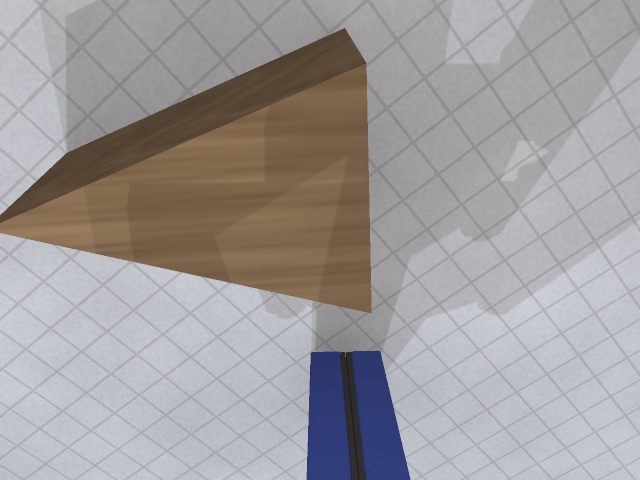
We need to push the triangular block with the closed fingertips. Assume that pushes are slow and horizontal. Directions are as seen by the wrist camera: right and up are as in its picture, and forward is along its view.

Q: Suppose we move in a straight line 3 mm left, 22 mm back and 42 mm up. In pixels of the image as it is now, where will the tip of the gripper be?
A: (330, 174)

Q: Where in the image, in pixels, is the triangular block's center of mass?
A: (249, 169)

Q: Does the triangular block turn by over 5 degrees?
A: Yes.

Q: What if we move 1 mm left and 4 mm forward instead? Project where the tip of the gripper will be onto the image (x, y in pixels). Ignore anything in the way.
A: (338, 378)

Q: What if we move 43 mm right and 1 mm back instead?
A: (546, 384)
